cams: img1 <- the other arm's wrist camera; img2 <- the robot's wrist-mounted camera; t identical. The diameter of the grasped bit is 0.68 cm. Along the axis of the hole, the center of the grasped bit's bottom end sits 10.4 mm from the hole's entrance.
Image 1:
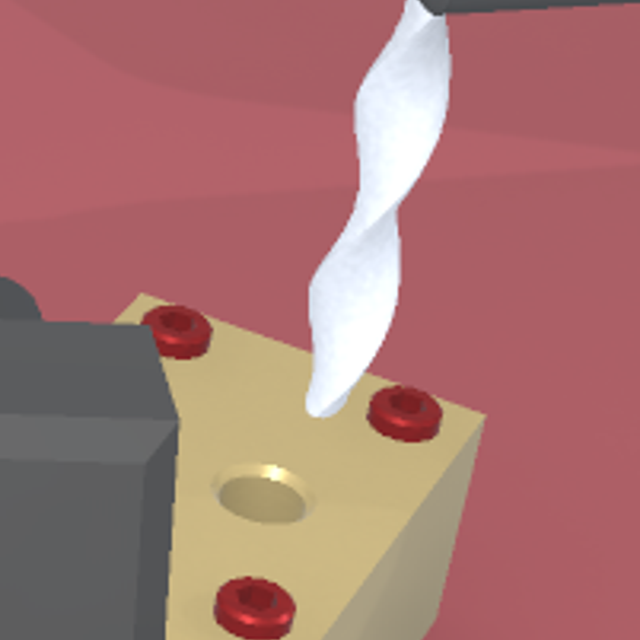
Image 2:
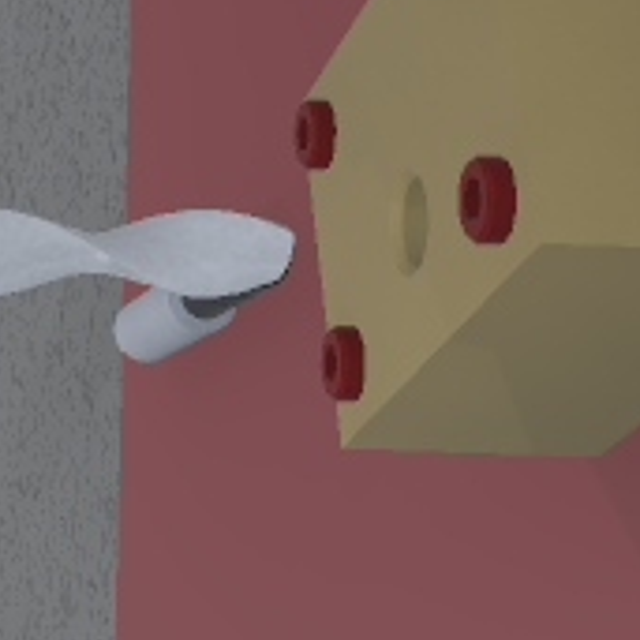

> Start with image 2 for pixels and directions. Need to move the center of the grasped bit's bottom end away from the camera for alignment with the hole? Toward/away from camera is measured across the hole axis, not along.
yes
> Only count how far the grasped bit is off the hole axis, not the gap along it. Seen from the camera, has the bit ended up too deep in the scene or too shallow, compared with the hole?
Too shallow
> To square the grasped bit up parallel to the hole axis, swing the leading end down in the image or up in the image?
down
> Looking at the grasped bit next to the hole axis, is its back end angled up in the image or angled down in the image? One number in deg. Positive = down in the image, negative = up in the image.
2
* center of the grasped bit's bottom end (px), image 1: [326, 396]
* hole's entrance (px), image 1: [263, 493]
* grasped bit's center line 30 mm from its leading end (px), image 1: [410, 66]
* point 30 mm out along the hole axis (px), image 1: [330, 172]
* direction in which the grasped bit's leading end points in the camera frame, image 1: [-0.13, 0.83, 0.54]
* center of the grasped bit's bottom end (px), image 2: [281, 254]
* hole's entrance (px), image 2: [408, 222]
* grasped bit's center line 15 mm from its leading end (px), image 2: [87, 252]
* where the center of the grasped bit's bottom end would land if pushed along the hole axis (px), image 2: [416, 259]
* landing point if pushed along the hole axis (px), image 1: [303, 504]
